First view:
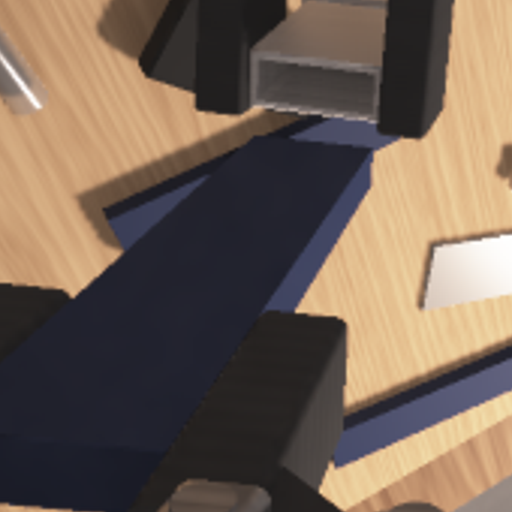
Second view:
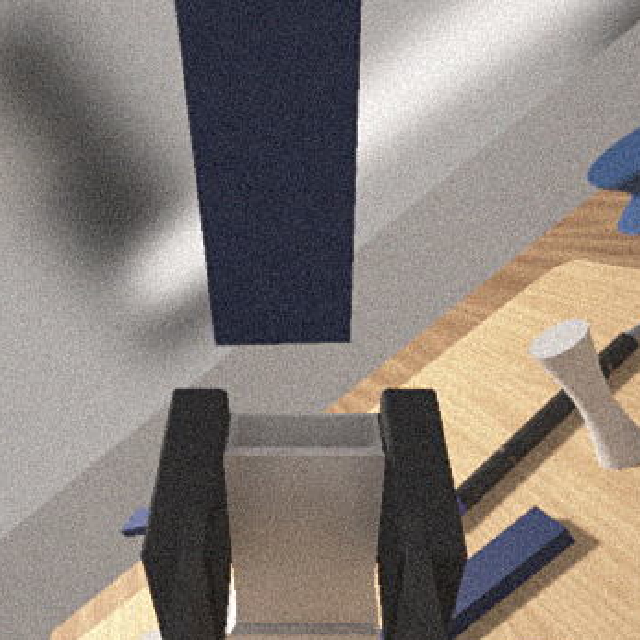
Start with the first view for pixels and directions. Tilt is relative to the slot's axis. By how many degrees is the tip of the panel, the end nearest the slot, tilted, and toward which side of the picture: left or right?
2° to the left

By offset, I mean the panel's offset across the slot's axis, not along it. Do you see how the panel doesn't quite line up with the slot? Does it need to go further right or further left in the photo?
It needs to go further left.

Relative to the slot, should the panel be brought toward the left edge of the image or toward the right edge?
It should be brought toward the left edge.

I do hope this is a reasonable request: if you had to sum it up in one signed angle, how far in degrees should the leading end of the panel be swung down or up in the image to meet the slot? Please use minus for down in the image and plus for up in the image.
+5°

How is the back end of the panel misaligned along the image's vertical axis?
Tilted up

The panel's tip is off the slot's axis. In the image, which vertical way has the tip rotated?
Down

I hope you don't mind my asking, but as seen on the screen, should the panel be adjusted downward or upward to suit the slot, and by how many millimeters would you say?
Upward, 9 mm
